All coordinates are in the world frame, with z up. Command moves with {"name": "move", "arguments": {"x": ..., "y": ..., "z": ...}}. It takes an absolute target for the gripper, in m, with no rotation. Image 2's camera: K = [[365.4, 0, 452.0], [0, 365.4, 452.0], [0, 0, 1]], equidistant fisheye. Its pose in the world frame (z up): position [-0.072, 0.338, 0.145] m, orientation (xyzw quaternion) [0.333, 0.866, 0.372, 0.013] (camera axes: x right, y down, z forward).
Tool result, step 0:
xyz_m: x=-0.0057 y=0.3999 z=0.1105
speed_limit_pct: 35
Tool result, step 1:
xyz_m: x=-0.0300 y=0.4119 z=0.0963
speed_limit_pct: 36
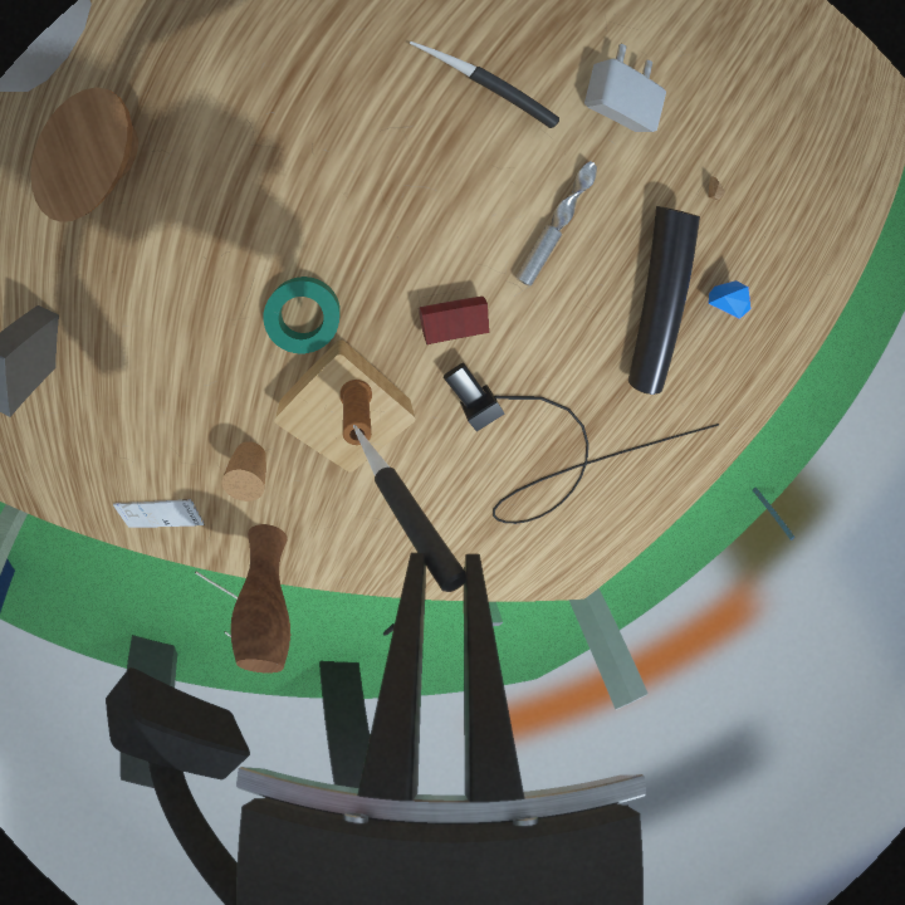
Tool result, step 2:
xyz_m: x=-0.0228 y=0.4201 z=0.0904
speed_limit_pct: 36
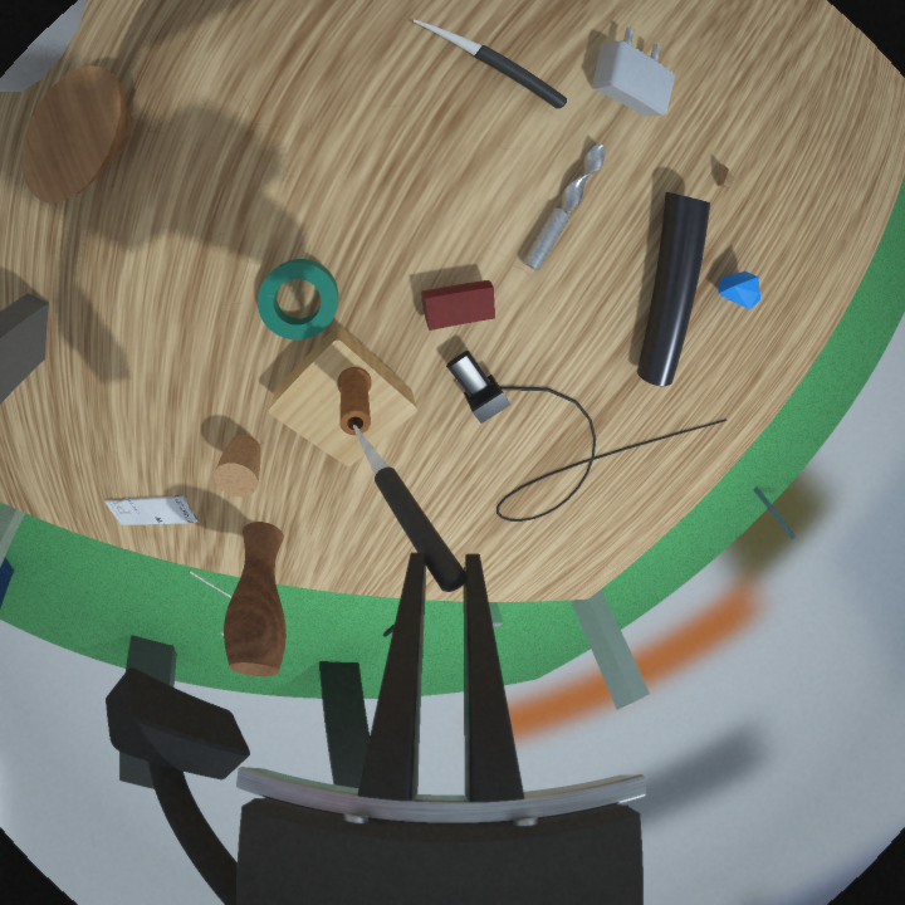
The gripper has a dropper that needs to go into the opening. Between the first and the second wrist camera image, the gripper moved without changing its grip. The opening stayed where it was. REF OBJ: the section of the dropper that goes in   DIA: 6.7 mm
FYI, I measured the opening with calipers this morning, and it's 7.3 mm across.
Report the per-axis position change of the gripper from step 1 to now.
x=0.0072 y=0.0082 z=-0.0059

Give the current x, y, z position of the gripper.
x=-0.0228 y=0.4201 z=0.0904

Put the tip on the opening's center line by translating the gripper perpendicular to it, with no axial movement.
{"name": "move", "arguments": {"x": -0.0209, "y": 0.4224, "z": 0.0904}}
